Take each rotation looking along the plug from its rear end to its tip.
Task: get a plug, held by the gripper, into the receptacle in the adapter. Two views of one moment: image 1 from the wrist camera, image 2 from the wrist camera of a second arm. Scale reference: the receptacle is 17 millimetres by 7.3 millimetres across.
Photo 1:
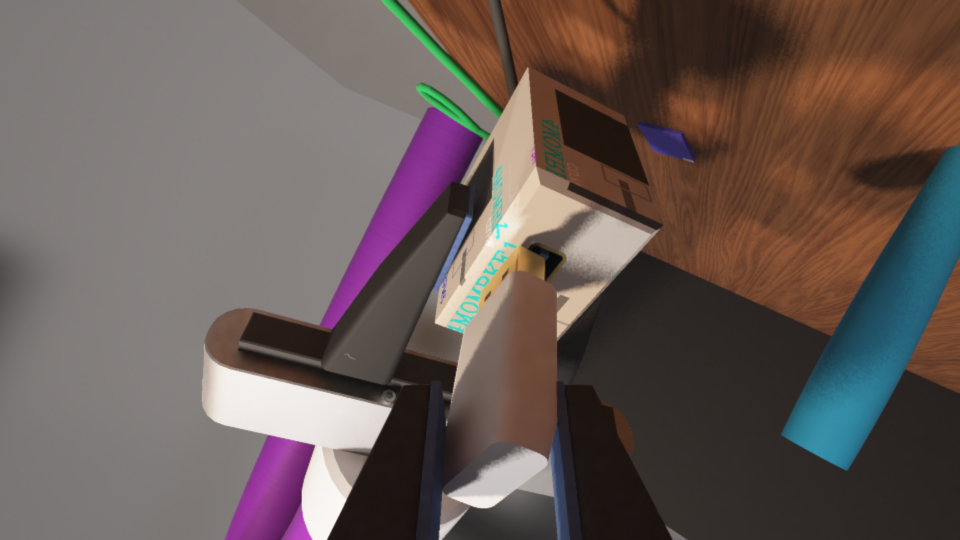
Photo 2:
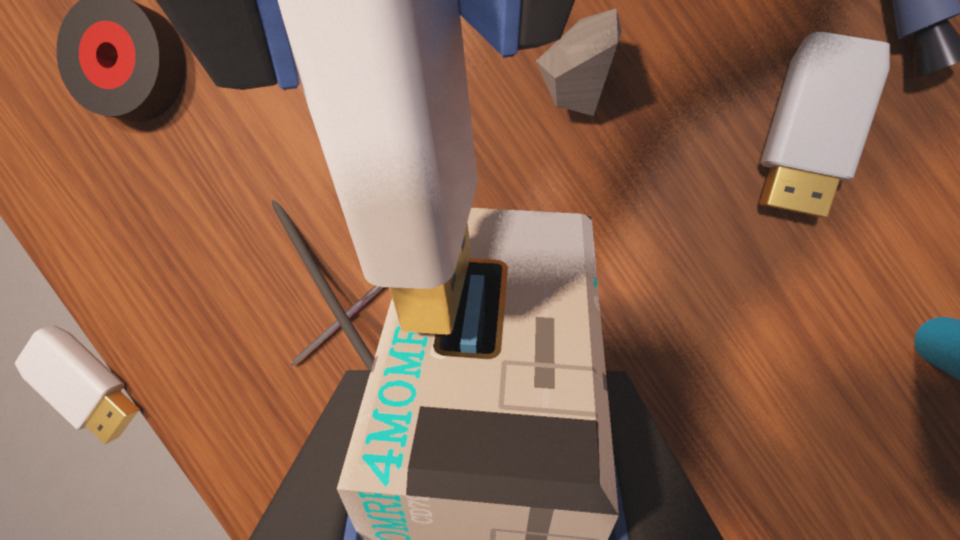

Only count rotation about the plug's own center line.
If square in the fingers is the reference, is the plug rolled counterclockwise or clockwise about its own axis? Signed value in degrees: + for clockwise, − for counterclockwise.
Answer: 30.4
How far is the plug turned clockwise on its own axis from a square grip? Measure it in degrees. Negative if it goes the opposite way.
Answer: 30.4
